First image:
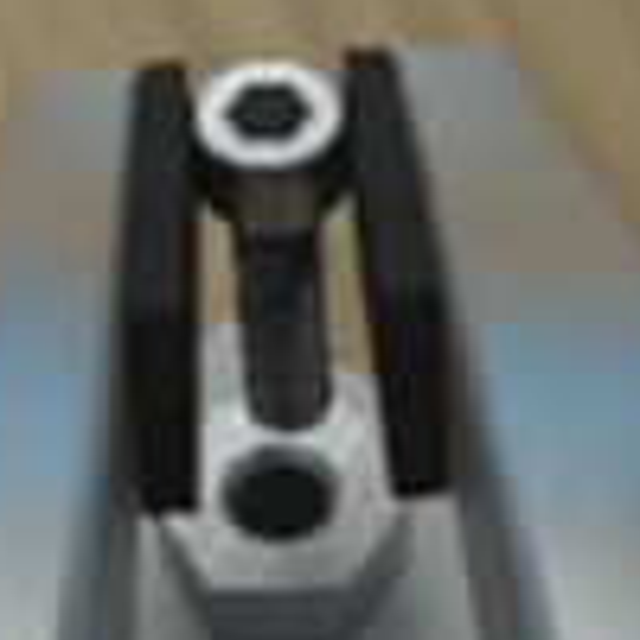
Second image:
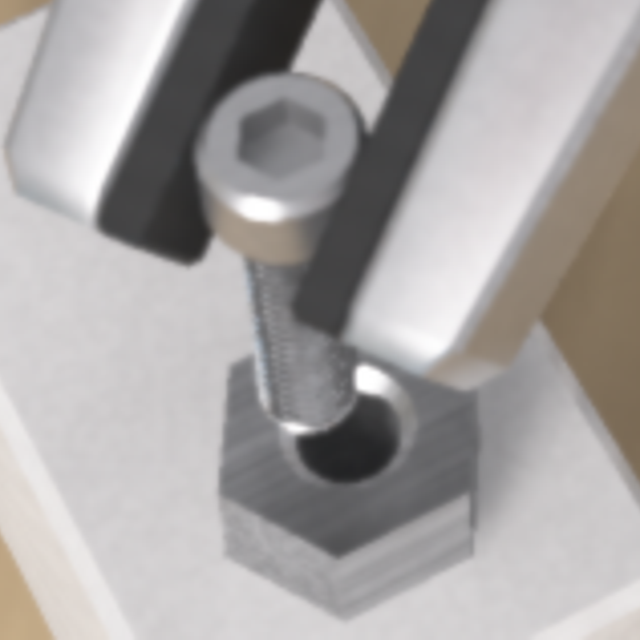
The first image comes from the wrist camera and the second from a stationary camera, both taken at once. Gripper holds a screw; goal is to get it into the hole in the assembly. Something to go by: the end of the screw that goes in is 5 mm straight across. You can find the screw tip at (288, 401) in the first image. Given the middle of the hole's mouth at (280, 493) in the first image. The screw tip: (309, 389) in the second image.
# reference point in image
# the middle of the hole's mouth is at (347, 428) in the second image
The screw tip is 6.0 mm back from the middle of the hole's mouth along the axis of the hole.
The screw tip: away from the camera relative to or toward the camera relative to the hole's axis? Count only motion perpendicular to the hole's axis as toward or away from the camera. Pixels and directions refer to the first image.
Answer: Away
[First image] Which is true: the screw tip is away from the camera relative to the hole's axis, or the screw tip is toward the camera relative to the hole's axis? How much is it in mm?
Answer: Away, 2 mm
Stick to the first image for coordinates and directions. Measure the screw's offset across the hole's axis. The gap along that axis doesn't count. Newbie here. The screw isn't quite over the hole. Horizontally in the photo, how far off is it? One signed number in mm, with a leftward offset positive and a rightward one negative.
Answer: -1 mm
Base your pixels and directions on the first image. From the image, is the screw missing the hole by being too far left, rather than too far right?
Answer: No
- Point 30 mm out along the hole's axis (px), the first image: (251, 125)
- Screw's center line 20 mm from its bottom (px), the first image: (271, 153)
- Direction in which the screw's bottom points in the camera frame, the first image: [0.05, 0.68, 0.74]
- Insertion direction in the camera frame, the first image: [0.05, 0.68, 0.74]
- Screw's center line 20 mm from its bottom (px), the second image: (285, 172)
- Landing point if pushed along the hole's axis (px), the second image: (316, 449)
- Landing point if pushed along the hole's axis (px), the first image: (293, 466)
